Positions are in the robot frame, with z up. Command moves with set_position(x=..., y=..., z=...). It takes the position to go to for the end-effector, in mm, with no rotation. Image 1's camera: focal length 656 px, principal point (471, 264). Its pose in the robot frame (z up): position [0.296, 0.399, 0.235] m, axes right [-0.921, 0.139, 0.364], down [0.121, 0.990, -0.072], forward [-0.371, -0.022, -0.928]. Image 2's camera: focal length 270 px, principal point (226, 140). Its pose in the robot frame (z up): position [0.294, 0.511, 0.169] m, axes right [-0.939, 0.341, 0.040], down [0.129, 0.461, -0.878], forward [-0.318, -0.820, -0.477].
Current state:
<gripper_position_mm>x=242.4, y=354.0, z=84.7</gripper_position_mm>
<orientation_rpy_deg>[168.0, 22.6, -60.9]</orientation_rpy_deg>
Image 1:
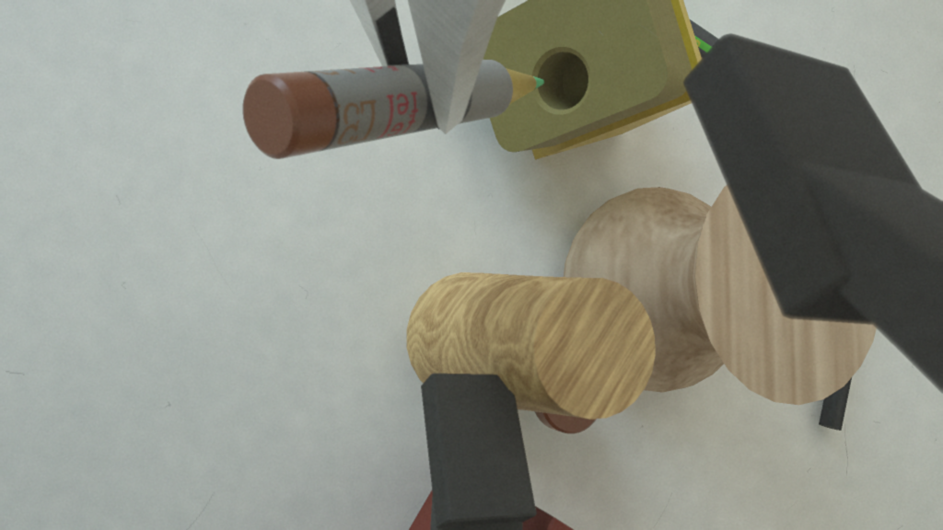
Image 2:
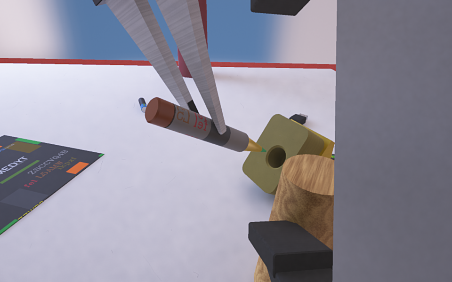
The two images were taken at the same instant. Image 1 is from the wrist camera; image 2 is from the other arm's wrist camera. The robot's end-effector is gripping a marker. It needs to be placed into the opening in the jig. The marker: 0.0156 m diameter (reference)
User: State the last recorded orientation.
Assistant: [168.0, 22.6, -60.9]
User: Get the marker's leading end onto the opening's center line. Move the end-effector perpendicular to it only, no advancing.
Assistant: set_position(x=243.3, y=353.2, z=83.6)
